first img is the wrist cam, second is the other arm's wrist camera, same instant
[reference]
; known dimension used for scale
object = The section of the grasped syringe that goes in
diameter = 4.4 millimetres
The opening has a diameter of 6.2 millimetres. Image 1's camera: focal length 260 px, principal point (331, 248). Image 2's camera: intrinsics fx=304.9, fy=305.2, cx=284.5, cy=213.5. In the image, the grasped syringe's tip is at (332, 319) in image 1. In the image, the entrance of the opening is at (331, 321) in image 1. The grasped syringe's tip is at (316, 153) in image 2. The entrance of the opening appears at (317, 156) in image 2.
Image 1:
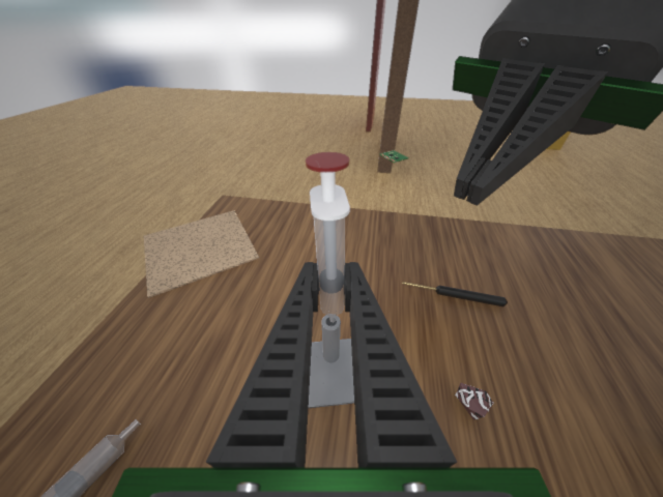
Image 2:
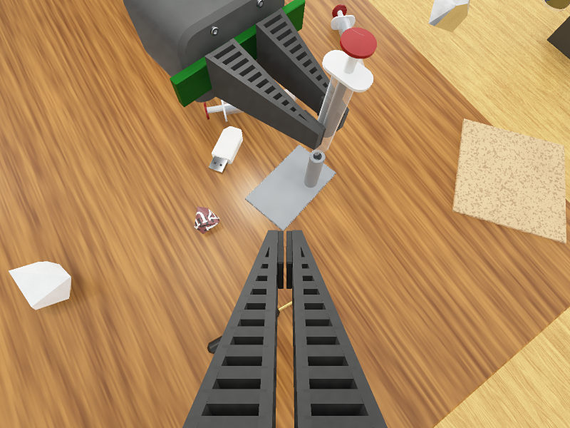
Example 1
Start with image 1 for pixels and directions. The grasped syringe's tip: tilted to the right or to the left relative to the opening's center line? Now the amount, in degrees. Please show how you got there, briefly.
Tip at (332, 319)
50 mm back along its center line: (330, 250)
If it were straight, that would be at (333, 254)
The difference has a component of 2.8 px to the left
At about 2.3 px/mm, that's 2.8 / 2.3 = 1.2 mm
Its tail end leans asin(1.2 / 50) = 1° that way, so its tip points to the right
Final answer: right, 1°
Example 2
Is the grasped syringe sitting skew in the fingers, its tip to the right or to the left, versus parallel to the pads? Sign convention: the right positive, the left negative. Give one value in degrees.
1
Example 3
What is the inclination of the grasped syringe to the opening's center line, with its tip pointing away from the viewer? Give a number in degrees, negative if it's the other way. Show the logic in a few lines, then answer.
Tip at (332, 319)
50 mm back along its center line: (330, 250)
If it were straight, that would be at (333, 254)
The difference has a component of 4.2 px away from the viewer
At about 1.57 px/mm, that's 4.2 / 1.57 = 2.7 mm
Its tail end leans asin(2.7 / 50) = 3° that way, so its tip points toward the viewer
Final answer: -3
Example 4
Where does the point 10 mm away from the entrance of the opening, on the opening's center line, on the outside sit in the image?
(331, 311)
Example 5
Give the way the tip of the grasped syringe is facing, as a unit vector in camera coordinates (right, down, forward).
[0.02, 0.78, 0.63]
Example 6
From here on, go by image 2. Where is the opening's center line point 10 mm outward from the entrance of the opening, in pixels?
(319, 148)
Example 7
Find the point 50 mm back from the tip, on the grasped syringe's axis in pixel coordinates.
(334, 106)
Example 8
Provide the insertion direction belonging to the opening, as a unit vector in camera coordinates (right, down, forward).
[-0.04, 0.34, 0.94]
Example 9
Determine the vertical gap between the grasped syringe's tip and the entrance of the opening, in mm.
3.6 mm
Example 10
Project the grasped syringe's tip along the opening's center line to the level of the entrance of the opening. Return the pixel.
(315, 156)
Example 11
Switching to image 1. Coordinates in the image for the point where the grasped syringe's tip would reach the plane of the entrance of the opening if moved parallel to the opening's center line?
(332, 323)
